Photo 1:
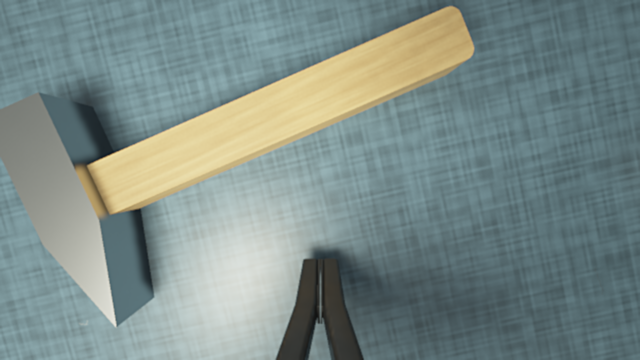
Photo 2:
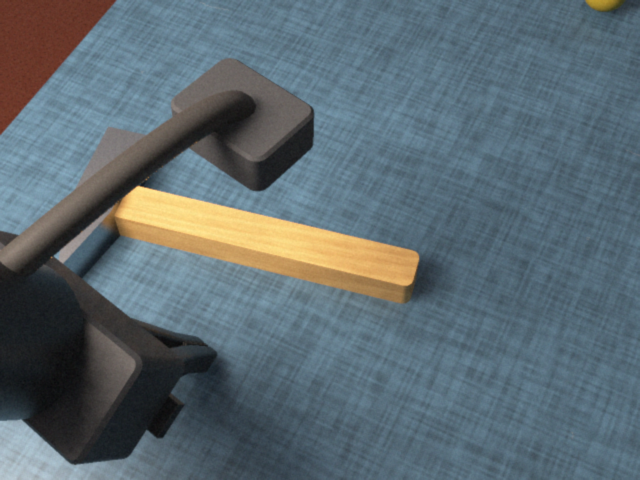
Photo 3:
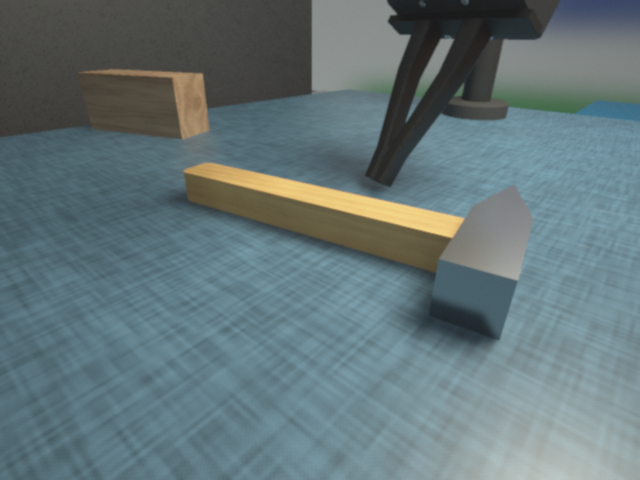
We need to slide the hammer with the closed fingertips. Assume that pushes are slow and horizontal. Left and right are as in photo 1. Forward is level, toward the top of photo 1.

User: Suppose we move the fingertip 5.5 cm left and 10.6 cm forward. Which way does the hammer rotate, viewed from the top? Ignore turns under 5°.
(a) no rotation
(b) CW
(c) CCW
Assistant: c

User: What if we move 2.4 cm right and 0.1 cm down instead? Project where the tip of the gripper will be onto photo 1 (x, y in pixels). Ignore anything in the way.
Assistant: (368, 267)

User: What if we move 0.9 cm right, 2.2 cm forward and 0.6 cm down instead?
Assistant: (336, 221)
